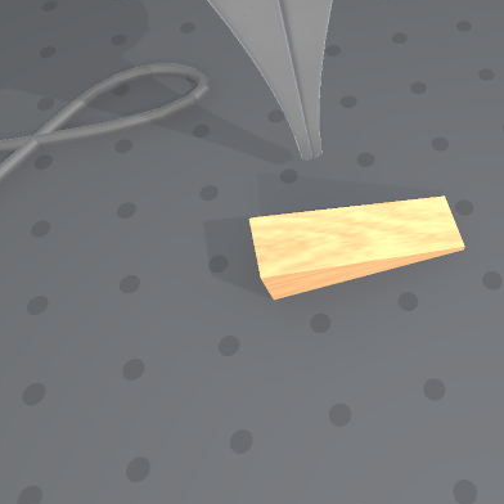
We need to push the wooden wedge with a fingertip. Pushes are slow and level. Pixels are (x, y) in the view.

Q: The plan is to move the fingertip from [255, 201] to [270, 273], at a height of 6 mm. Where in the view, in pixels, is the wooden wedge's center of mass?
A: [337, 245]

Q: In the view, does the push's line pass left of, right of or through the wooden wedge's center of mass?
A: Left of it

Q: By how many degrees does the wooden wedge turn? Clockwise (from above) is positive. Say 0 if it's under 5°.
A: -23
